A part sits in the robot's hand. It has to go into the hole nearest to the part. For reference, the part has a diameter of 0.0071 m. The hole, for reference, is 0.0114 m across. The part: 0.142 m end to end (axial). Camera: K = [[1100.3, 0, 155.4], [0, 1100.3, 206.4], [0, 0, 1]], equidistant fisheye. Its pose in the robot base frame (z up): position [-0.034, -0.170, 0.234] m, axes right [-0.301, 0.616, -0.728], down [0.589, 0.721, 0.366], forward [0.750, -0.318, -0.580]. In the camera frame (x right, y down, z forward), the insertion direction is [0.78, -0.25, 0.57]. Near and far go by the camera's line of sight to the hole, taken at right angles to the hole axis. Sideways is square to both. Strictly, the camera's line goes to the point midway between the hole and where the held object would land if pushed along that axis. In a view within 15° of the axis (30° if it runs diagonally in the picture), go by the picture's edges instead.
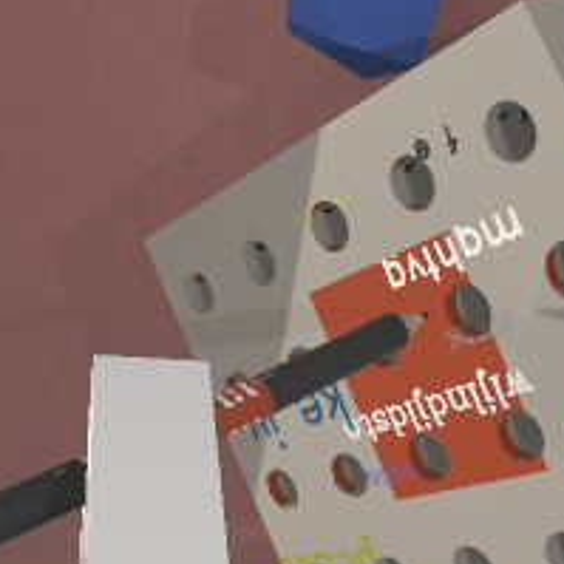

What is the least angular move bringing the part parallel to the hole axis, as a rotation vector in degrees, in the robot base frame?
[0, 0, 0]
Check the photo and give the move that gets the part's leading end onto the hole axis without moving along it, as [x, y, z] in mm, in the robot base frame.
[-0.2, 3.1, 0.4]
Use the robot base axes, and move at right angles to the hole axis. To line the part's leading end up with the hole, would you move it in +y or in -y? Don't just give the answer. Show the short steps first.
Move down in the image ≈ 3.0 mm, along [0.24, 0.96, 0.13]
Move away from the camera ≈ -0.9 mm, along [0.97, -0.24, 0.01]
y: 3.0 × 0.96 + -0.9 × -0.24 = 3.1 mm
Answer: +y
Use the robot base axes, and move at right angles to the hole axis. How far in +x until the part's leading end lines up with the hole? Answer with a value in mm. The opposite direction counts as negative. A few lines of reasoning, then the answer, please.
Move down in the image ≈ 3.0 mm, along [0.24, 0.96, 0.13]
Move away from the camera ≈ -0.9 mm, along [0.97, -0.24, 0.01]
x: 3.0 × 0.24 + -0.9 × 0.97 = -0.2 mm
Answer: -0.2
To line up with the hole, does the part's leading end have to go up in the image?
No
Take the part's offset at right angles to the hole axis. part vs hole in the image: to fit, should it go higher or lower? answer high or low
low
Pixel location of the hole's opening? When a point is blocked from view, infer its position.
[467, 310]
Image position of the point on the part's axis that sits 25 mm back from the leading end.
[337, 359]
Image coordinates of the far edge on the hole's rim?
[449, 319]
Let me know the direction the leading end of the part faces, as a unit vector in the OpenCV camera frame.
[0.78, -0.25, 0.57]
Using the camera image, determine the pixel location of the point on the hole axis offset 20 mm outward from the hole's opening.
[402, 344]
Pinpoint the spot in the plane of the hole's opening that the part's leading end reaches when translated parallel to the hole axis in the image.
[457, 298]
